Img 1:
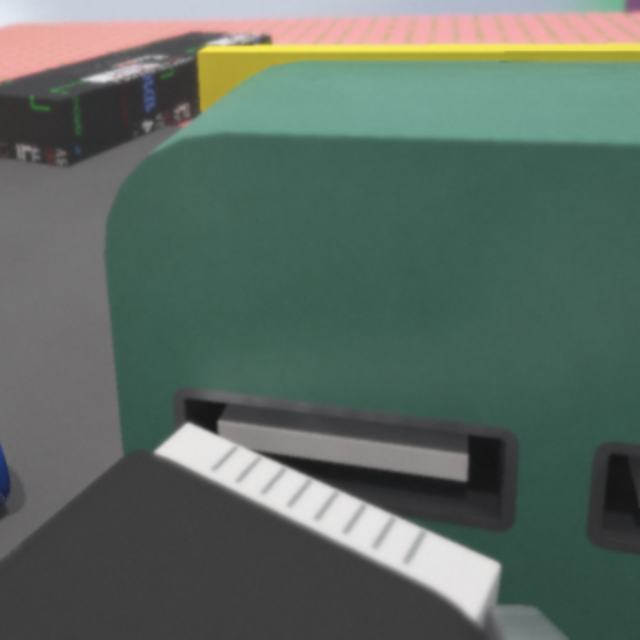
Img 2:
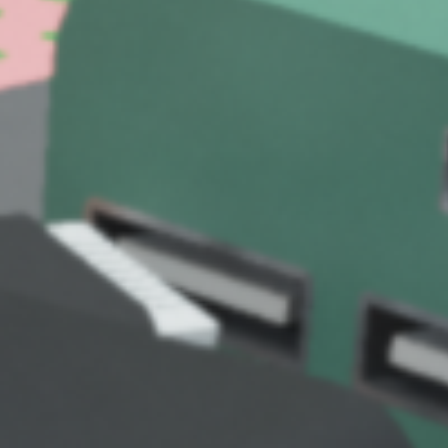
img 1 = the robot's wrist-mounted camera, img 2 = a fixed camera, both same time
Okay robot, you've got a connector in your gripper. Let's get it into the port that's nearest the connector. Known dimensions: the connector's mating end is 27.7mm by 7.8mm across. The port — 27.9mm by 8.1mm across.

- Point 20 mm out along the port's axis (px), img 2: [48, 322]
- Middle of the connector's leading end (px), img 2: [146, 310]
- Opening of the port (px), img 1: [336, 456]
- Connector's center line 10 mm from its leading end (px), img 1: [259, 609]
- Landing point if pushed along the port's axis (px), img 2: [193, 297]
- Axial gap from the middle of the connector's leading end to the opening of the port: 6.6 mm
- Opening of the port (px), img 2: [194, 283]
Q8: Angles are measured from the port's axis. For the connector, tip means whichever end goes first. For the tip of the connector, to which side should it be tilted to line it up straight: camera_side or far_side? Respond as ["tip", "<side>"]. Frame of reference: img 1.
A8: ["tip", "far_side"]
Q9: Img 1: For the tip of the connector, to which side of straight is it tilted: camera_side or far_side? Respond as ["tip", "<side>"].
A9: ["tip", "camera_side"]
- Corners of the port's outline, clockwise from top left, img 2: [92, 206], [306, 280], [299, 362], [87, 286]
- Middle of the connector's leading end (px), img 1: [324, 522]
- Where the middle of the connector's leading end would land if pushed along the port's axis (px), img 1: [336, 470]
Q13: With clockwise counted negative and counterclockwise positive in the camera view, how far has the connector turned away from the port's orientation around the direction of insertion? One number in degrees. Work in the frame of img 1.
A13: -3°
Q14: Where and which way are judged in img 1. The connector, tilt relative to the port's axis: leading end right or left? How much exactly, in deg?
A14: 18 degrees right
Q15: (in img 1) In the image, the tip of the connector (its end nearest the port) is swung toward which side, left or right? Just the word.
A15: right
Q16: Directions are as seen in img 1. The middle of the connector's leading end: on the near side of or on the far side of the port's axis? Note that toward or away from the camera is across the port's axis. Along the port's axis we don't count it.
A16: Far side
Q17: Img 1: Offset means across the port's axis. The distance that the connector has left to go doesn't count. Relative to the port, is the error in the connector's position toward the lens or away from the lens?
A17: Away from the lens
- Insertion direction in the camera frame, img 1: [0.29, -0.28, 0.92]
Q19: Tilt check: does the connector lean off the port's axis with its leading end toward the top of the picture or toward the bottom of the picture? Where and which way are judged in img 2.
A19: Down
